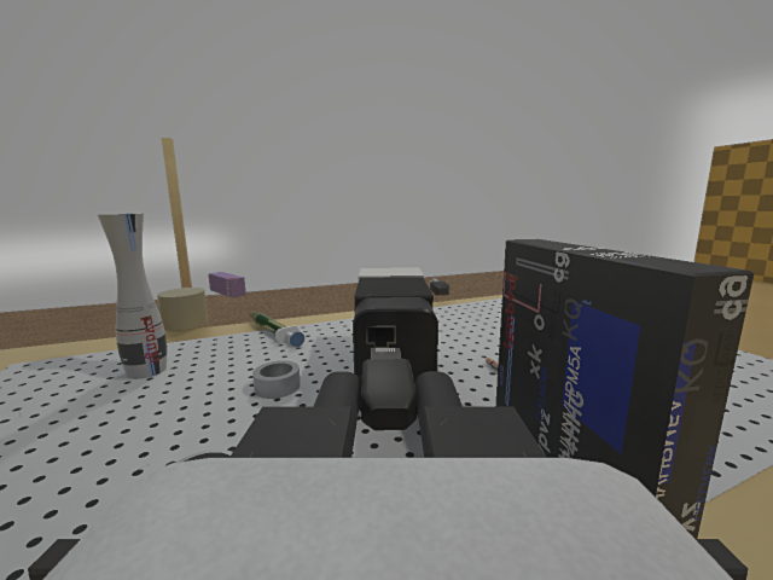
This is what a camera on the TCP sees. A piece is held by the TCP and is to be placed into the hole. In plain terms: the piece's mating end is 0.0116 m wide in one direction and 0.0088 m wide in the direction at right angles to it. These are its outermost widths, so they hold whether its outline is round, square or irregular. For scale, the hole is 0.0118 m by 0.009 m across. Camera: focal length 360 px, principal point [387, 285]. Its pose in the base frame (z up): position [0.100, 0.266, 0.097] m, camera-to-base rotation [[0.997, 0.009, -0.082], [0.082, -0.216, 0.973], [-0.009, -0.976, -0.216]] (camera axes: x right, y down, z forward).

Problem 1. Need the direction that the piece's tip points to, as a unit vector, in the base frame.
[-0.12, 0.99, 0.02]
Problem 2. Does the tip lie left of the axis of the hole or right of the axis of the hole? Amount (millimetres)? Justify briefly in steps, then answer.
Tip at [385, 355], hole at [381, 334]
Gap along the axis ≈ 14.0 mm
Pushed straight in, it lands at [384, 342]
Its miss has a component of 3.7 px right
Scale that way ≈ 2.27 px/mm
Offset = 3.7 / 2.27 = 1.6 mm
So: right, 1.6 mm
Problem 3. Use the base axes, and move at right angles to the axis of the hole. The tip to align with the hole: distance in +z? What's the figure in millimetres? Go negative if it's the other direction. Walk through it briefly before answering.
Move right ≈ -1.6 mm, along [0.99, 0.10, 0.00]
Move away from the camera ≈ -3.6 mm, along [0.00, 0.00, -1.00]
z: -1.6 × 0.0 + -3.6 × -1.0 = 3.6 mm
So: 3.6
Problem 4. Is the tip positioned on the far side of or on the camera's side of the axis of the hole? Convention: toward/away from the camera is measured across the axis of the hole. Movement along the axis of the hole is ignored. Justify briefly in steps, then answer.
Tip at [385, 355], hole at [381, 334]
Gap along the axis ≈ 14.0 mm
Pushed straight in, it lands at [384, 342]
Its miss has a component of 7.7 px away from the camera
Scale that way ≈ 2.14 px/mm
Offset = 7.7 / 2.14 = 3.6 mm
So: far side
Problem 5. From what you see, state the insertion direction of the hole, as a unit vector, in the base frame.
[-0.10, 0.99, 0.00]
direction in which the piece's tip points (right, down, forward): [-0.04, -0.24, 0.97]
